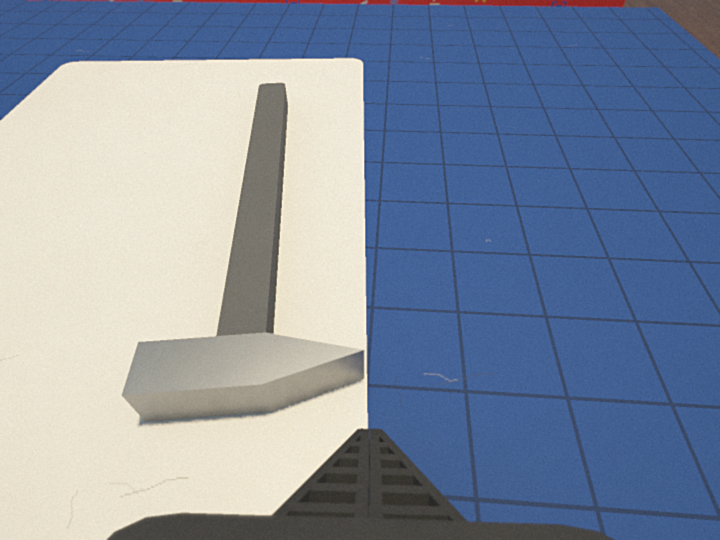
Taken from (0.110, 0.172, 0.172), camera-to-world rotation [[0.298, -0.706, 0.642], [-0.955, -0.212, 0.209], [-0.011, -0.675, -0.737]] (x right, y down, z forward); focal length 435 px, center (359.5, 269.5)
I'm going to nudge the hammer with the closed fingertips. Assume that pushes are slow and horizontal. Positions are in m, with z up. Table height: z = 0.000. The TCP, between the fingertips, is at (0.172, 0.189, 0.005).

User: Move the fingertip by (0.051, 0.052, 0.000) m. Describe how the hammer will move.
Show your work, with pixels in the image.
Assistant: The push goes from (369, 440) to (295, 308).
In the image, it goes mostly up.
The center of mass is at (238, 334). Projected to the push's height, it's at (241, 342).
The push's line passes right of the center of mass.
Pushing up, right of the center of mass, turns it counterclockwise.
Answer: It slides, and turns counterclockwise by about 40° (seen from above).

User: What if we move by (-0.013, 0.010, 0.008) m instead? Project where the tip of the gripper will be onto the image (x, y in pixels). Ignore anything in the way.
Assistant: (330, 458)

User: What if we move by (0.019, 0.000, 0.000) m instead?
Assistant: (382, 397)

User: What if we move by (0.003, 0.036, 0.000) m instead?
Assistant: (287, 408)

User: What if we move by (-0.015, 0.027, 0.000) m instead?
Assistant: (289, 459)
